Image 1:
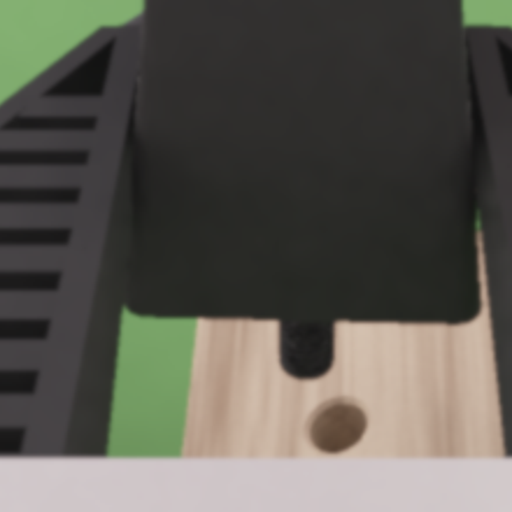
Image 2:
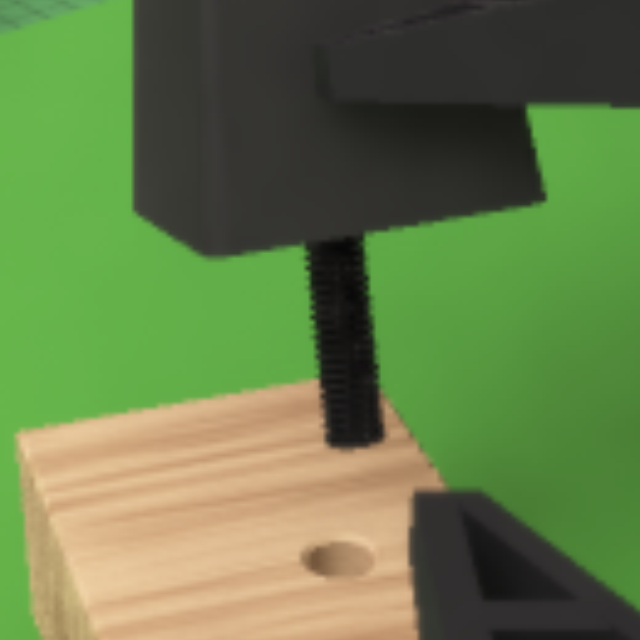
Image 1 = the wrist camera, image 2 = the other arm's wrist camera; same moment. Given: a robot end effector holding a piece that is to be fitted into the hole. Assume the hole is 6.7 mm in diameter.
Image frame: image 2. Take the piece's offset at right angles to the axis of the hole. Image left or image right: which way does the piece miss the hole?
Image right
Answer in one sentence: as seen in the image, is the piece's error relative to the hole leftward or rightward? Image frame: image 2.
Its error is rightward.
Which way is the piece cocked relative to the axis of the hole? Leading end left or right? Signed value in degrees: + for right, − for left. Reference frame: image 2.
6
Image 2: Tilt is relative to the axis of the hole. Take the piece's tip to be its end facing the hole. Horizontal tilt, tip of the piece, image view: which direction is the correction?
Left
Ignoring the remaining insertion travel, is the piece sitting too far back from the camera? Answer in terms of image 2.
Yes.
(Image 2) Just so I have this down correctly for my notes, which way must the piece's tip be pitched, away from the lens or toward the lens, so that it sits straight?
Away
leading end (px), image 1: (306, 360)
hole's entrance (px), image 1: (337, 424)
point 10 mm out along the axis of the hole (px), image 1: (310, 365)
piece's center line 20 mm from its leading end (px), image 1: (306, 218)
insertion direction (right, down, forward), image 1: [0.29, 0.78, 0.55]
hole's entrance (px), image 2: (340, 556)
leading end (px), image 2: (355, 441)
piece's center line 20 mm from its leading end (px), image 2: (333, 235)
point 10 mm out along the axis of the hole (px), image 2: (340, 470)
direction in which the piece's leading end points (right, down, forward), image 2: [0.13, 0.96, 0.27]
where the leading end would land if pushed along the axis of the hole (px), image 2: (355, 550)
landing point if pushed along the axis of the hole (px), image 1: (341, 436)
